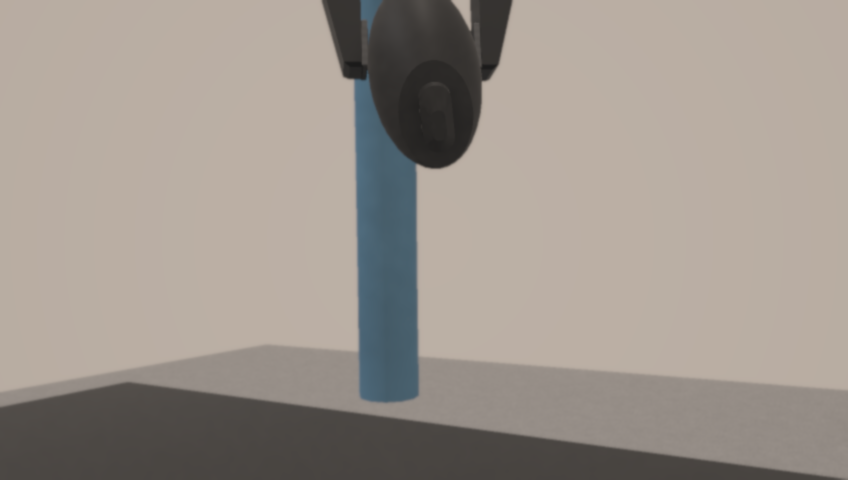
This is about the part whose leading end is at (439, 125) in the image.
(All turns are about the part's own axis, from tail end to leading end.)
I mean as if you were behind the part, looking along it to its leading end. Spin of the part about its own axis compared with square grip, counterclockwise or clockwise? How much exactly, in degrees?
10° clockwise
